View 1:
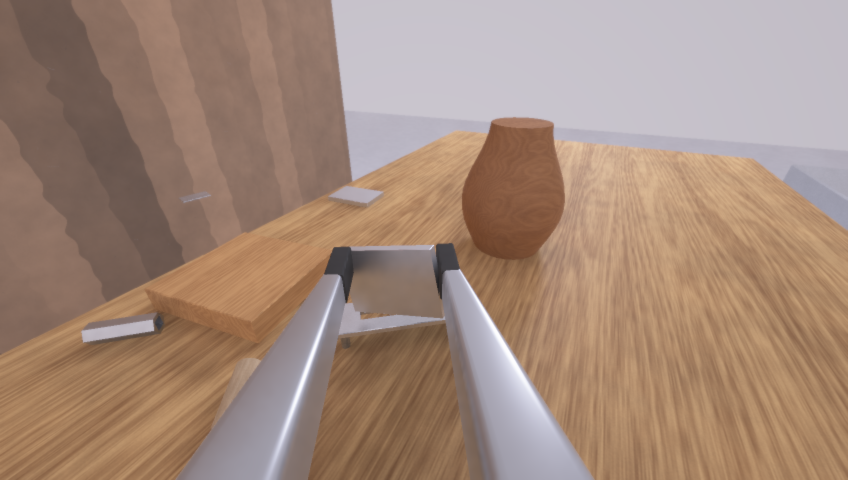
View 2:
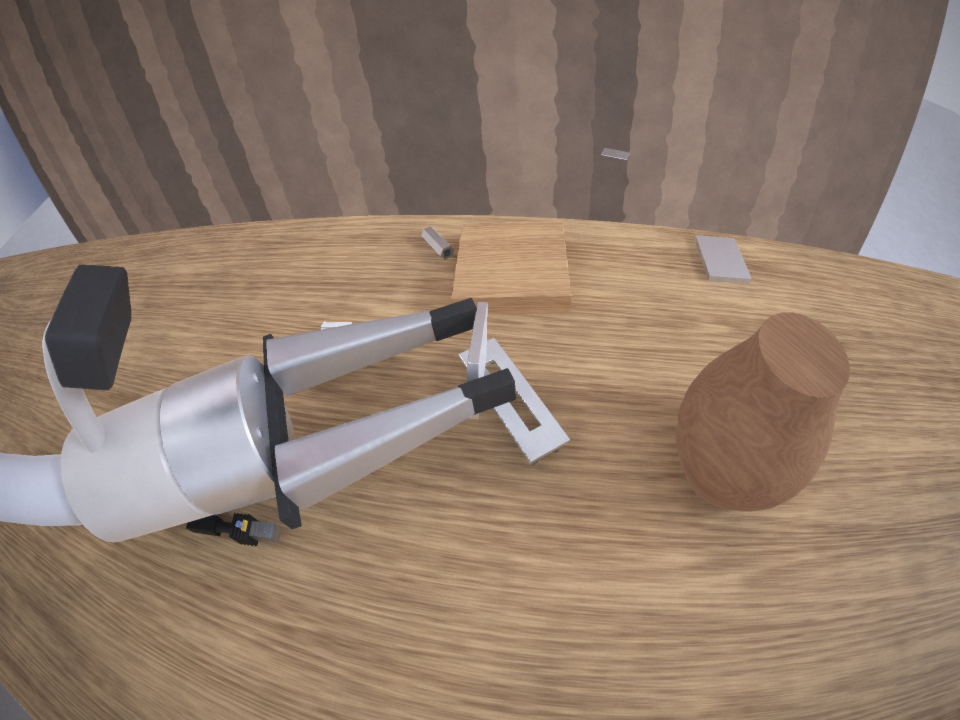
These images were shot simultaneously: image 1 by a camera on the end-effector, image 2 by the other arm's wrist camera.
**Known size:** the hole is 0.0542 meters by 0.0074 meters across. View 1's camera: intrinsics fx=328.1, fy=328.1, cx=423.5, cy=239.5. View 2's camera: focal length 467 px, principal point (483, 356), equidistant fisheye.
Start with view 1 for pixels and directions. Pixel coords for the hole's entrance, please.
(406, 309)
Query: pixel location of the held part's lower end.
(398, 312)
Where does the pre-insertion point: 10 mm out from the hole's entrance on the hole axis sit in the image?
(405, 295)
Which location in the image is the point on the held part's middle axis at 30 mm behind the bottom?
(386, 261)
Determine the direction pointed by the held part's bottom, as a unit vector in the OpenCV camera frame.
[0.18, 0.92, 0.35]
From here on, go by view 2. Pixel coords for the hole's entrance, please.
(510, 393)
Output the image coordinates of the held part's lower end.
(477, 384)
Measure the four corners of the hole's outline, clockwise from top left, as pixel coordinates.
(483, 363), (493, 358), (541, 425), (529, 431)
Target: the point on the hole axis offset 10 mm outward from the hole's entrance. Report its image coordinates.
(510, 383)
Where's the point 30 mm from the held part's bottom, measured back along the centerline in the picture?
(478, 341)
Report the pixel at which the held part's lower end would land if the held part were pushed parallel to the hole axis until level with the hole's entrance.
(480, 398)
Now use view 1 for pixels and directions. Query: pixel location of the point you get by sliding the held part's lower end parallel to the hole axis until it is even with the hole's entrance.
(399, 330)
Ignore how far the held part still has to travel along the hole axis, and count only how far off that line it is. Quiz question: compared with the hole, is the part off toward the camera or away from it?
Toward it
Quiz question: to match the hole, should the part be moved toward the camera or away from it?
Away from it
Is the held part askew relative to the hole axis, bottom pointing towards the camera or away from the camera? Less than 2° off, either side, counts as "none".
Towards
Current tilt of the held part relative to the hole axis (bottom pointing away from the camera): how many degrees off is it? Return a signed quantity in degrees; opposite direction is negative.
-10
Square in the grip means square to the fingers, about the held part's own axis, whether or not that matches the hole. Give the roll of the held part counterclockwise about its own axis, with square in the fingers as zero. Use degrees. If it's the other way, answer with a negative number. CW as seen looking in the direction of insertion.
-25
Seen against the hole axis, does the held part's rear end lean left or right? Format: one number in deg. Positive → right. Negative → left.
-9
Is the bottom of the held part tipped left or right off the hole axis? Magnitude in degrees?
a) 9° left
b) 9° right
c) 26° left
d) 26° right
b
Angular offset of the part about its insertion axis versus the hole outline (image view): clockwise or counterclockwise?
clockwise
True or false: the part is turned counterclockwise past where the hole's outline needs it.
False
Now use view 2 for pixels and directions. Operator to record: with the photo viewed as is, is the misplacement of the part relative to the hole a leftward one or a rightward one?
Leftward
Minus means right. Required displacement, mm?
-18 mm
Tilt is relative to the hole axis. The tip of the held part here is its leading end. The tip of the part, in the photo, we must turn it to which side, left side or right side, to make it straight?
right
